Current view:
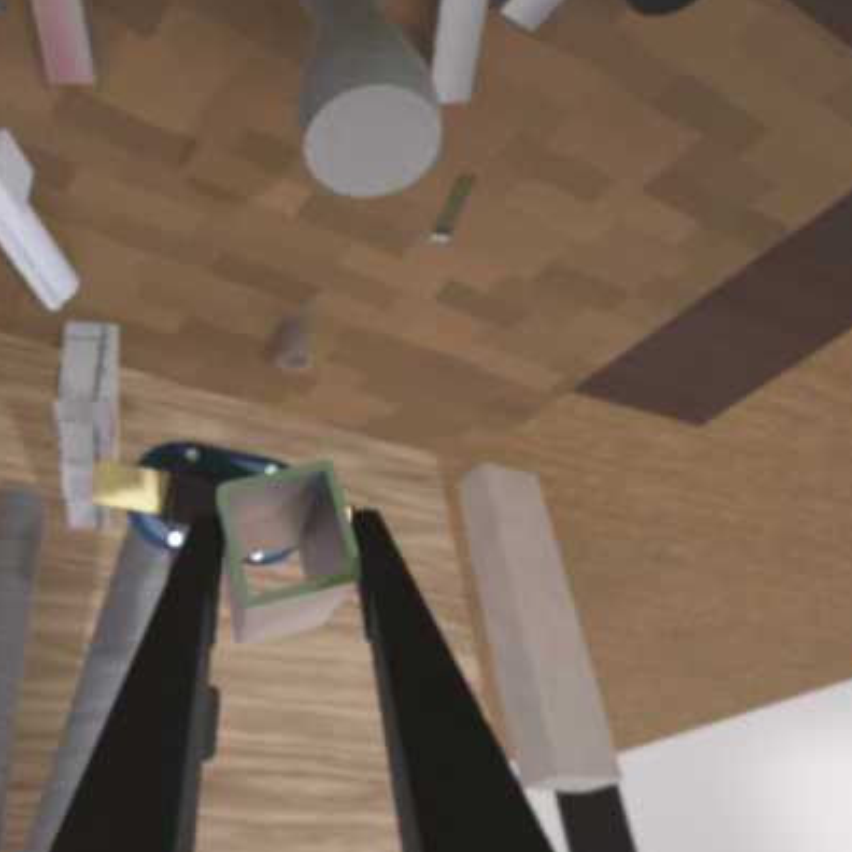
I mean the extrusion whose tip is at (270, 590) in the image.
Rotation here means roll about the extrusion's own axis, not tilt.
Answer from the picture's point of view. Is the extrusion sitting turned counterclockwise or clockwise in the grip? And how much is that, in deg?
counterclockwise, 12°
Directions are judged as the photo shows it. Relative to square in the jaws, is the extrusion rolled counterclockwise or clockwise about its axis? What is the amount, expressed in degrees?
counterclockwise, 12°
